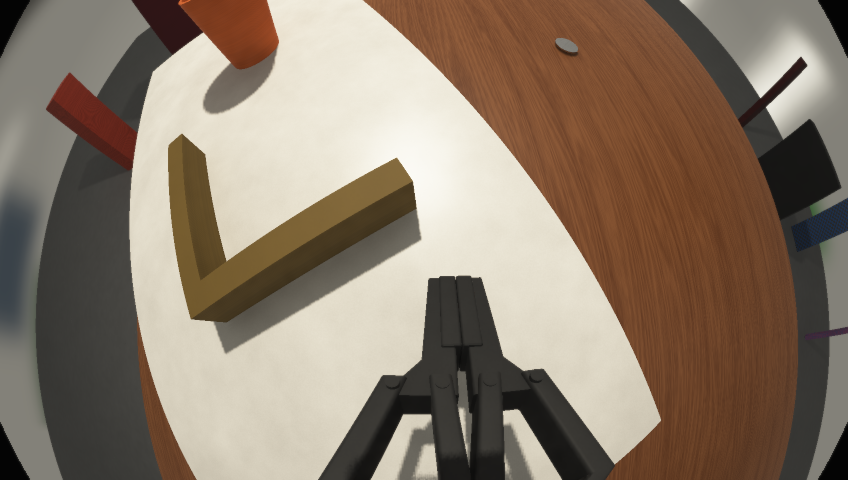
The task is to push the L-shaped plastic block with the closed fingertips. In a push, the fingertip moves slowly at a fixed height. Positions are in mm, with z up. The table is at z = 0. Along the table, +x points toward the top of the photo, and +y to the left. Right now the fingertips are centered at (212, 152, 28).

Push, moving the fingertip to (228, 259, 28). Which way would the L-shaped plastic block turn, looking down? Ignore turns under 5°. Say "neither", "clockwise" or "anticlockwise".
neither
